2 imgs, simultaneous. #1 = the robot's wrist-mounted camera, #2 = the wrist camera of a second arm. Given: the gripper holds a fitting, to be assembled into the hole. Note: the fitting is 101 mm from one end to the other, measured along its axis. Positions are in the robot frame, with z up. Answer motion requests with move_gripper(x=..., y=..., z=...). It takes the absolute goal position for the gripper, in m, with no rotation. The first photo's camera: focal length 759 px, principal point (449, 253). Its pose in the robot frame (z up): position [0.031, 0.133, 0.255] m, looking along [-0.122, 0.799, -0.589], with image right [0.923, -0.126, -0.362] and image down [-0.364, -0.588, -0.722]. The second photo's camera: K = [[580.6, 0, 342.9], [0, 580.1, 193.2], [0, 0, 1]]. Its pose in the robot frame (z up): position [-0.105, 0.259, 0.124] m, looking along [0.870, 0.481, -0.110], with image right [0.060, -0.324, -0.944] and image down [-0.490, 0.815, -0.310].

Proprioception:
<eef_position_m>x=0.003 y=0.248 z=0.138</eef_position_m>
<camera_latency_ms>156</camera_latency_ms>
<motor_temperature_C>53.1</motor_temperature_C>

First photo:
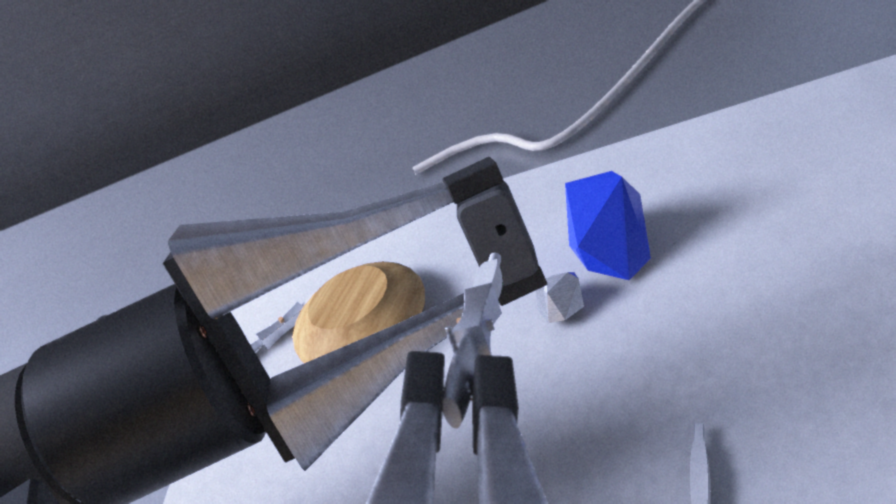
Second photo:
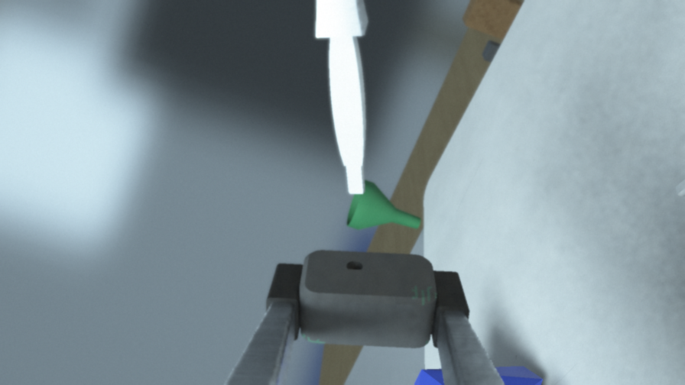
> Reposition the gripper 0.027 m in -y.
move_gripper(x=0.003, y=0.221, z=0.138)
